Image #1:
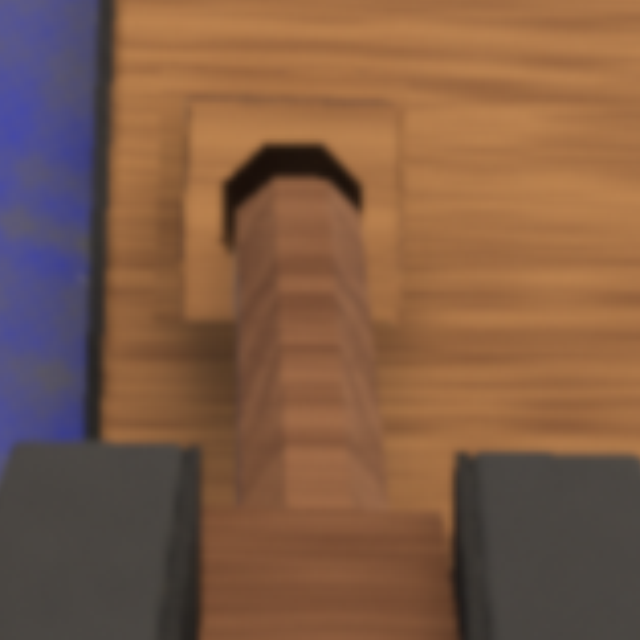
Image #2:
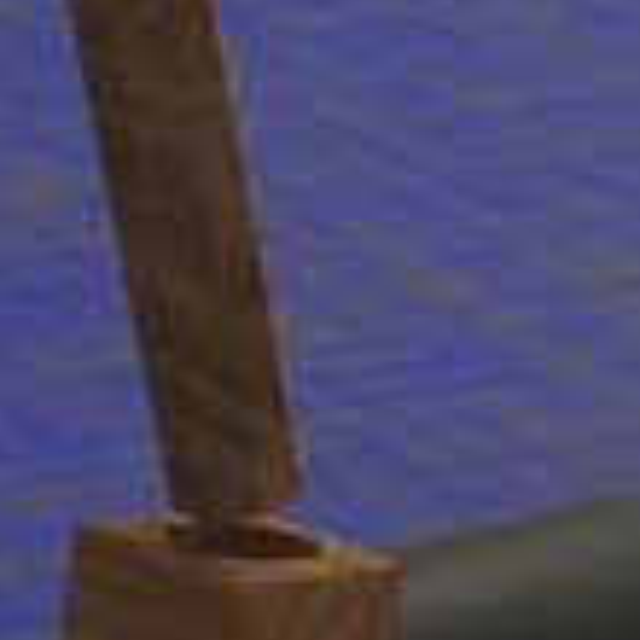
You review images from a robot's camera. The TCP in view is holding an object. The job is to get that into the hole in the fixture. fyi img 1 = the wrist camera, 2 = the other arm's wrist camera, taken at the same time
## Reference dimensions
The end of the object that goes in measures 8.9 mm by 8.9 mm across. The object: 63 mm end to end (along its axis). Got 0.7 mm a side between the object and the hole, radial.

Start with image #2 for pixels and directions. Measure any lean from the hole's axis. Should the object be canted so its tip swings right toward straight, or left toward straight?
Left
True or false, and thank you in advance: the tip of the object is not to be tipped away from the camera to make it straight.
True
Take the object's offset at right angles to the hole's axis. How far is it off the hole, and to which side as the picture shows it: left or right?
1 mm to the left
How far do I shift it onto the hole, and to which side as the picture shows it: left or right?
1 mm to the right
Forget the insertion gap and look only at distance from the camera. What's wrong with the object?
Too close to the camera.
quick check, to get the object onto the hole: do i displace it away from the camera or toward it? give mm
away from the camera, 1 mm
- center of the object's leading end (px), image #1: (297, 235)
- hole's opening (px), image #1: (292, 214)
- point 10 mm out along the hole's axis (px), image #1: (298, 225)
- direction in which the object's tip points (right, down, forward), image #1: [-0.04, -0.32, 0.95]
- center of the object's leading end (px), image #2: (238, 489)
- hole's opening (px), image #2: (240, 539)
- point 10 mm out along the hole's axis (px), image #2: (260, 394)
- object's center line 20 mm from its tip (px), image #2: (186, 222)
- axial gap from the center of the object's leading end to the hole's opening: 4 mm
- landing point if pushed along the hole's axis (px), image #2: (231, 542)
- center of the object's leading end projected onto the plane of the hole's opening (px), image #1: (295, 231)
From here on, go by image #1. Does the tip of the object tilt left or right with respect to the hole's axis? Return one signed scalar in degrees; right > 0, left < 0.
1
